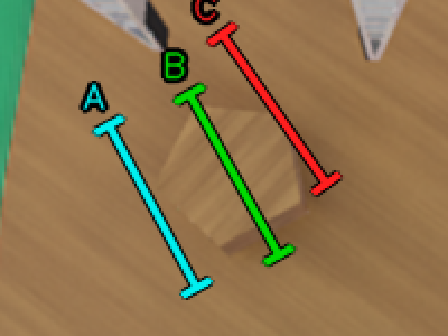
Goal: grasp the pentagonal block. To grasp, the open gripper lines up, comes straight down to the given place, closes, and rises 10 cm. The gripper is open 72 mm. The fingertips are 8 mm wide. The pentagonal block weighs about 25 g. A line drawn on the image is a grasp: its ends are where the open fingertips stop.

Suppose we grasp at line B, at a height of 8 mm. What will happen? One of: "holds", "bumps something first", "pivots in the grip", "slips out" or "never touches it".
holds
